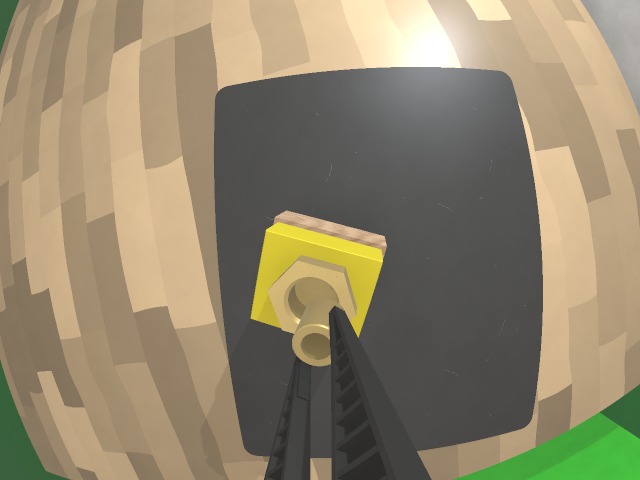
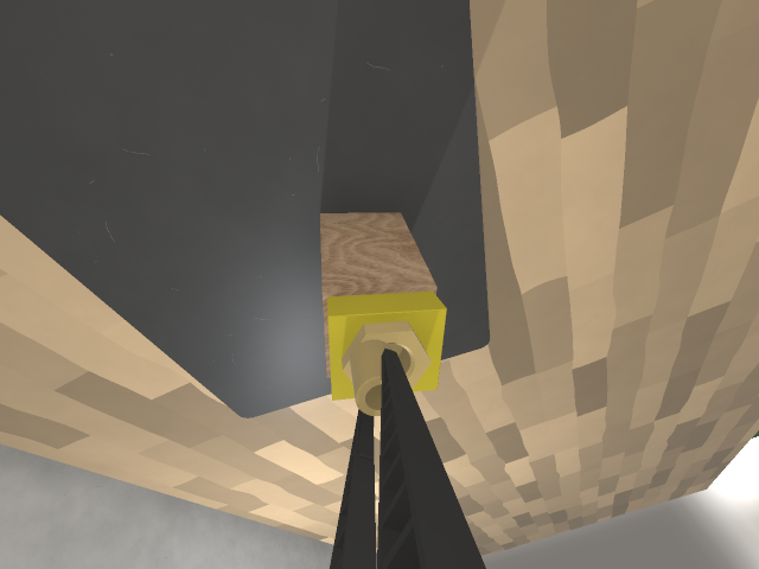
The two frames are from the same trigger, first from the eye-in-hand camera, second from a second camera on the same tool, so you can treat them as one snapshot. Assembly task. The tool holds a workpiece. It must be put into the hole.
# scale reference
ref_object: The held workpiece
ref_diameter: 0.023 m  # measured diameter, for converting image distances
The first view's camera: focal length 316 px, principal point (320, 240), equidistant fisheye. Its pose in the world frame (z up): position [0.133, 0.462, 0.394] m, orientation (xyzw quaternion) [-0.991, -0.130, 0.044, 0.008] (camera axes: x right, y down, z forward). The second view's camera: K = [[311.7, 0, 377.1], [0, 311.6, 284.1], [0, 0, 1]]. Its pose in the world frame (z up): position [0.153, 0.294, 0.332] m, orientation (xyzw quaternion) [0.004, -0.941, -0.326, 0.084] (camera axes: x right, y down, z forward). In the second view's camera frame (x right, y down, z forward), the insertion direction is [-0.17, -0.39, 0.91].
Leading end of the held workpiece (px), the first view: (325, 318)
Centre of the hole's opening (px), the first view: (311, 303)
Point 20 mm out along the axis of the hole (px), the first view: (303, 321)
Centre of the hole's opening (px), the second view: (388, 366)
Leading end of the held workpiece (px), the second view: (371, 358)
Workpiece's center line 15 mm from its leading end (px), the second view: (376, 377)
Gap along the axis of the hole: 0 mm
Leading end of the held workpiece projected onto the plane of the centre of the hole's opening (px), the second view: (371, 358)
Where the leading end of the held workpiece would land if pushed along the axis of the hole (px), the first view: (325, 318)

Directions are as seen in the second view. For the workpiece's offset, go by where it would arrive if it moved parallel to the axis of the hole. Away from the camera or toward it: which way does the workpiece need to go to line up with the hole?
away

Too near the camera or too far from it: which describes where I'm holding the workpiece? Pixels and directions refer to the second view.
Too near the camera.

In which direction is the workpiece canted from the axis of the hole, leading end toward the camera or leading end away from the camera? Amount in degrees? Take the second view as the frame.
0.0 deg

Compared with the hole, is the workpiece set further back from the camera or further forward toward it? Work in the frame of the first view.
Further back

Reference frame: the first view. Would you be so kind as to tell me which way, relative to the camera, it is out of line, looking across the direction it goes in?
Away from the camera
